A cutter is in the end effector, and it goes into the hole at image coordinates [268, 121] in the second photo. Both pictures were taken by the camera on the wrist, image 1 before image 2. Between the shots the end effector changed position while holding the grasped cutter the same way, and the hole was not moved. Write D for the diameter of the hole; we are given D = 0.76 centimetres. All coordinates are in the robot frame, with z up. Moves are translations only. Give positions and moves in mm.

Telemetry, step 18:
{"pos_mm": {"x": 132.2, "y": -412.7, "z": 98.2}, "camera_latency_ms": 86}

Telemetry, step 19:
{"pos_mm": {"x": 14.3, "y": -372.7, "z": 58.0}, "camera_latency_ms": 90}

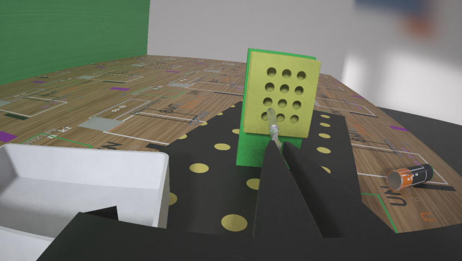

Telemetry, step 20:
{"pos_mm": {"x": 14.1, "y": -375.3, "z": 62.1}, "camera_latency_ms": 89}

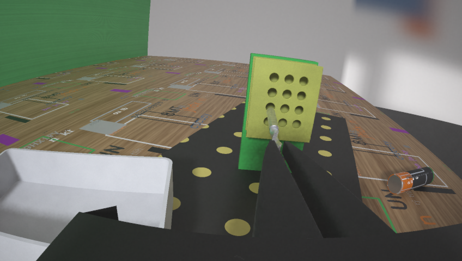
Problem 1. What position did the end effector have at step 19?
{"x": 14.3, "y": -372.7, "z": 58.0}
